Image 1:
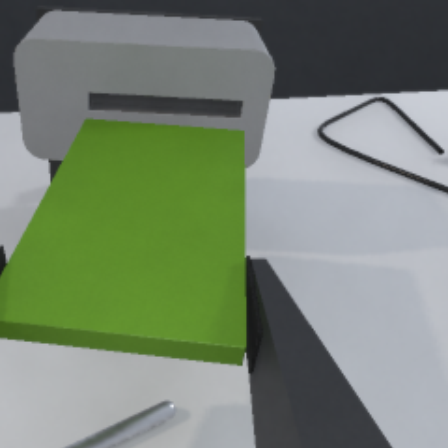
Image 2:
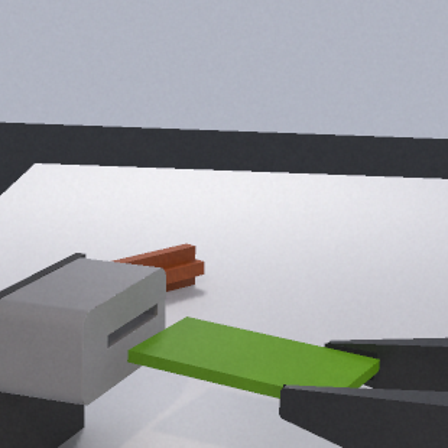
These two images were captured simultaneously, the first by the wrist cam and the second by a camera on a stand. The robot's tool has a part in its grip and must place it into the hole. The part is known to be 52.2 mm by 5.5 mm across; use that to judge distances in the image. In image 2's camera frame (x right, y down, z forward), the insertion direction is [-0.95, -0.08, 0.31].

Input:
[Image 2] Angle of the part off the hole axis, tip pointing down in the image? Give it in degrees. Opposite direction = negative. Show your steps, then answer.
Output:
Tip at (157, 338)
50 mm back along its center line: (258, 361)
If it were straight, that would be at (263, 353)
The difference has a component of 9.1 px down in the image
At about 2.35 px/mm, that's 9.1 / 2.35 = 3.9 mm
Its rear end leans asin(3.9 / 50) = 4° that way, so its tip points up in the image
So: -4
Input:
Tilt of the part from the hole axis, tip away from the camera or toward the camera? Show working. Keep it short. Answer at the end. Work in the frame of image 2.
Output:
Tip at (157, 338)
50 mm back along its center line: (258, 361)
If it were straight, that would be at (263, 353)
The difference has a component of 2.8 px toward the camera
At about 0.74 px/mm, that's 2.8 / 0.74 = 3.8 mm
Its rear end leans asin(3.8 / 50) = 4° that way, so its tip points away from the camera
So: Away
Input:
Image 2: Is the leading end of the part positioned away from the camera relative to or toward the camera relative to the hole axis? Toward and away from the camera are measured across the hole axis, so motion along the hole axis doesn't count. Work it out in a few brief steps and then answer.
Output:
Image 2: tip at (157, 338), hole at (134, 325)
Image 1: tip at (163, 132), hole at (165, 105)
Let g be the gap along the axis, d the offset away from image 2's camera, and s the offset downward in image 2
s ≈ 4.3 mm
In image 2 it looks 11.3 mm out along the axis: 0.92 g + 0.4 d = 11.3
In image 1 it looks -0.2 mm across the axis (right is positive): 0.93 d - 0.37 s = -0.2
Solving: g = 11.6 mm, d = 1.5 mm
So: Away
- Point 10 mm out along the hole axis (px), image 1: (164, 116)
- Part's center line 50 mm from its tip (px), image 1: (142, 214)
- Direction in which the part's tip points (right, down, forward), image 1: [0.13, -0.66, 0.74]
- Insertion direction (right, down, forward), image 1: [0.03, -0.64, 0.77]
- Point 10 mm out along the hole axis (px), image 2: (154, 327)
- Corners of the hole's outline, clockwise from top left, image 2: (108, 335), (158, 303), (158, 315), (107, 348)
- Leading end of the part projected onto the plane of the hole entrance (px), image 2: (133, 335)
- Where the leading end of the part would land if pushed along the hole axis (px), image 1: (164, 119)
